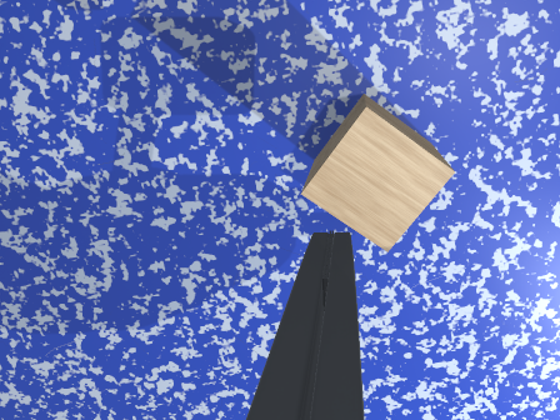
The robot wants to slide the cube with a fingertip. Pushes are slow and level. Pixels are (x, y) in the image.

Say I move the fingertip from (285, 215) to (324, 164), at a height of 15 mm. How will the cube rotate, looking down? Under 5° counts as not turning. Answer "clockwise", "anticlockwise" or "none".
clockwise
